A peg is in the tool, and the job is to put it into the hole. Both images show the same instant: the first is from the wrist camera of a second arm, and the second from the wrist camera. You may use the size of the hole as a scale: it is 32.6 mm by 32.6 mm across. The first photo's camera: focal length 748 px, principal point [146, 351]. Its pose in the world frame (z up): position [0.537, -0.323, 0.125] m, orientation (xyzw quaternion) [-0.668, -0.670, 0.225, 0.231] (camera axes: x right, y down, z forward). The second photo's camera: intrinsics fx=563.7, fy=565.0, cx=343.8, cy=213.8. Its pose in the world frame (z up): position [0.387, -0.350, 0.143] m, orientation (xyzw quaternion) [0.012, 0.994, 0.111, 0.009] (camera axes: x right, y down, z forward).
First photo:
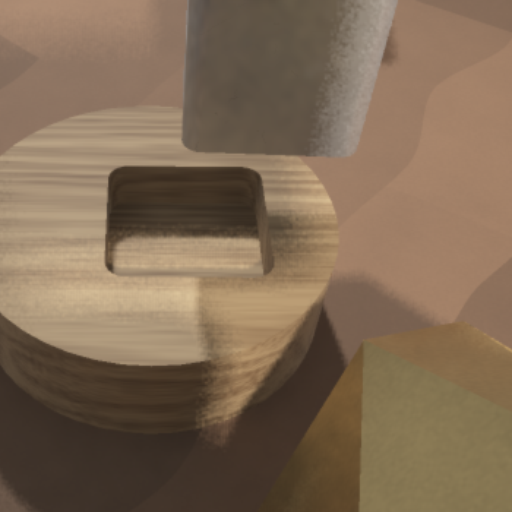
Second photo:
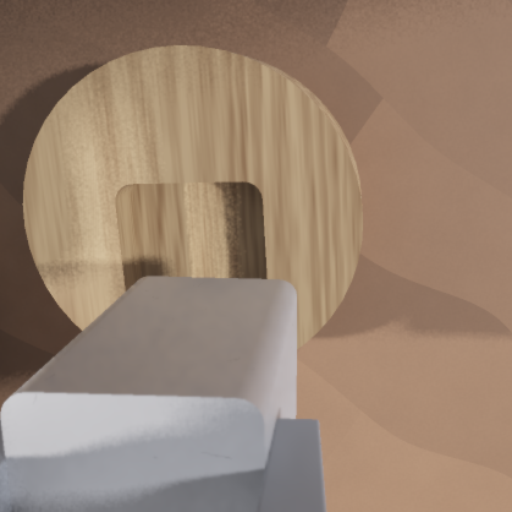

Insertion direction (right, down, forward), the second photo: [0.02, -0.22, 0.98]
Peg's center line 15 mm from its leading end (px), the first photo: [277, 26]
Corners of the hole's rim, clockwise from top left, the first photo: [108, 165], [260, 167], [276, 277], [103, 276]
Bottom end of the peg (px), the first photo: [265, 103]
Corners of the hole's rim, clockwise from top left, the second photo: [113, 184], [261, 181], [269, 321], [129, 323]
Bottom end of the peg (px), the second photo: [216, 354]
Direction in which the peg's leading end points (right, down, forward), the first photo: [-0.01, 0.61, 0.79]
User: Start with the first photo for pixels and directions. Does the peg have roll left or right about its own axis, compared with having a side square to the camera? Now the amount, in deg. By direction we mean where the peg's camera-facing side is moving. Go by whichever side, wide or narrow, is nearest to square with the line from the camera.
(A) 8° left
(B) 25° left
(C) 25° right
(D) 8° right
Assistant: D
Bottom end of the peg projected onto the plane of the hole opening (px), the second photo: [237, 312]
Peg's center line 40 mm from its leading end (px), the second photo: [142, 502]
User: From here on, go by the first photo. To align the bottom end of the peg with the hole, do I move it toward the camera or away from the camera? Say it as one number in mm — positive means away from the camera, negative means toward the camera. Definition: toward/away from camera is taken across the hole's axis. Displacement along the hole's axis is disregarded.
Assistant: -10.9
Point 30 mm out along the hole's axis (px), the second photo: [145, 305]
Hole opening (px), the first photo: [187, 218]
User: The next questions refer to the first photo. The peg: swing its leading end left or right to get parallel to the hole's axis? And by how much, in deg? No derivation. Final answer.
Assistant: 0°
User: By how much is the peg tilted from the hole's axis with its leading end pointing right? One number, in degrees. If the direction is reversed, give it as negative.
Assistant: 0
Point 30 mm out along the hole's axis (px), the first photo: [196, 85]
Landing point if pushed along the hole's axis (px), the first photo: [252, 189]
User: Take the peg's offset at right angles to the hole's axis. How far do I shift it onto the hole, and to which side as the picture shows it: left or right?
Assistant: 12.6 mm to the left
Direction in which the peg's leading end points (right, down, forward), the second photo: [0.01, -0.22, 0.98]
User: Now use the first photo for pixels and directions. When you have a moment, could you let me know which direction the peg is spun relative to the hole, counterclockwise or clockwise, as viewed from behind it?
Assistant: Clockwise
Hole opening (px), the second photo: [193, 254]
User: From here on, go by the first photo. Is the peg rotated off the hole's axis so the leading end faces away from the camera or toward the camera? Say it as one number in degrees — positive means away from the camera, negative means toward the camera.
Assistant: 0
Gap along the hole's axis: 20.6 mm
